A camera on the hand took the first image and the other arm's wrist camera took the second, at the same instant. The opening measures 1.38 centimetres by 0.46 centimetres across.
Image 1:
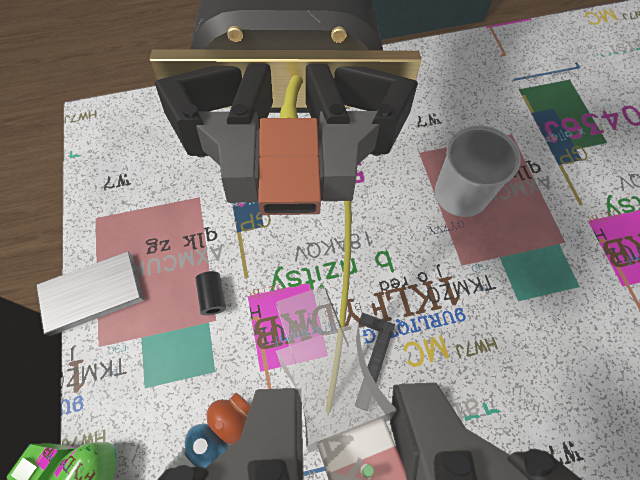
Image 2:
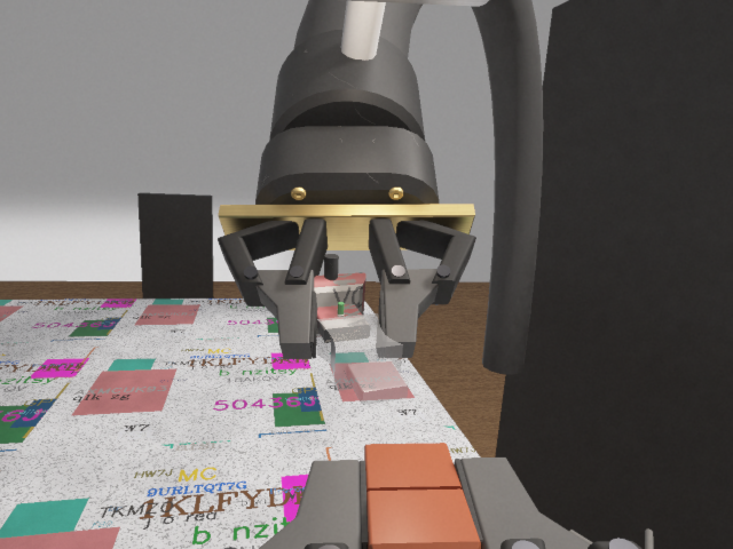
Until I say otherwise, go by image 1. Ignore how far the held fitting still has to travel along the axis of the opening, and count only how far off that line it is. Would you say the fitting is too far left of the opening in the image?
No
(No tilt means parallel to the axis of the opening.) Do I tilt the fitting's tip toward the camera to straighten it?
Yes.
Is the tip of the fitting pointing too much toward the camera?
No
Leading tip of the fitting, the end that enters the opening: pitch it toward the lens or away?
Toward the lens
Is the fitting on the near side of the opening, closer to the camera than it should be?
Yes
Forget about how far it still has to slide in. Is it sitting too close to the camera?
Yes
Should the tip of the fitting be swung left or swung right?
It should be swung right.
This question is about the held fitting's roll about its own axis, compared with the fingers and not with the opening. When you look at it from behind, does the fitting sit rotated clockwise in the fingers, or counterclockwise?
counterclockwise
